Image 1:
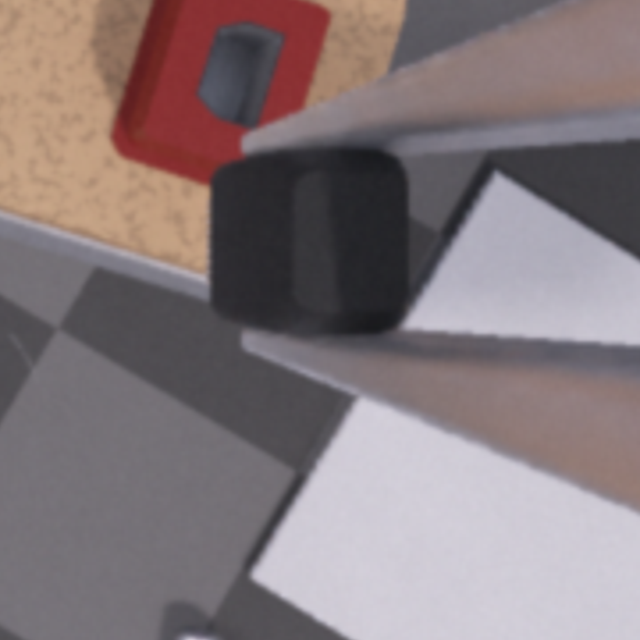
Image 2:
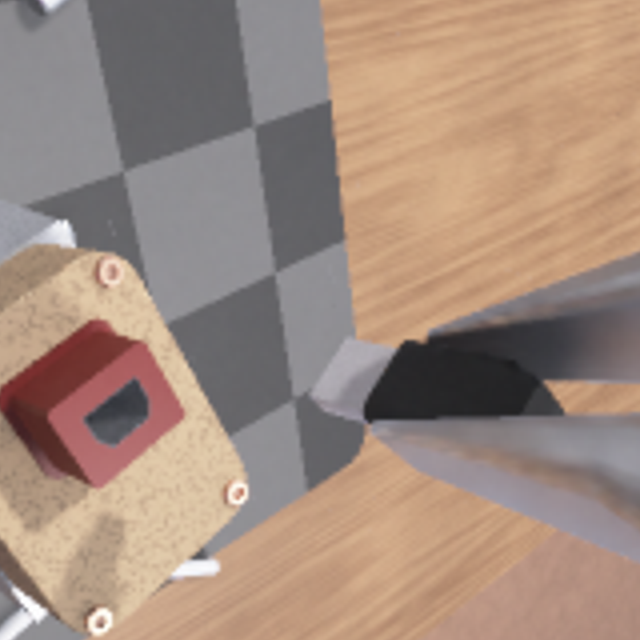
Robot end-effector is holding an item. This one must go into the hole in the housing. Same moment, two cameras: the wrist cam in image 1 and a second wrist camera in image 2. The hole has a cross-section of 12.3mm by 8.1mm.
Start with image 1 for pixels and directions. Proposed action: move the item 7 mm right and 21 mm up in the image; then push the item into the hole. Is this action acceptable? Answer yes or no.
No. Turn the item 17.6 degrees clockwise, as seen from its back end. Then make that move, and slide it straight in.
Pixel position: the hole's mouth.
(238, 71)
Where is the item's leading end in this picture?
(243, 241)
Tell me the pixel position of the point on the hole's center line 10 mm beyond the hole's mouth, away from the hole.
(255, 63)
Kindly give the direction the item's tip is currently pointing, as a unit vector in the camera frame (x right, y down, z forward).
[-0.17, 0.00, 0.98]
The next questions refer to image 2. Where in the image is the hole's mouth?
(120, 415)
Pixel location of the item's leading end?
(339, 379)
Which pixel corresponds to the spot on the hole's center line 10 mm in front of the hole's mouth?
(149, 426)
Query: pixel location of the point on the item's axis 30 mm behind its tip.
(474, 413)
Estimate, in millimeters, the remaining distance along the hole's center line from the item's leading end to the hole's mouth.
38 mm
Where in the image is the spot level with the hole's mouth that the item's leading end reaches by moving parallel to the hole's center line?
(209, 346)
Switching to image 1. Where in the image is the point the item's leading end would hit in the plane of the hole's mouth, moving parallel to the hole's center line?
(180, 241)
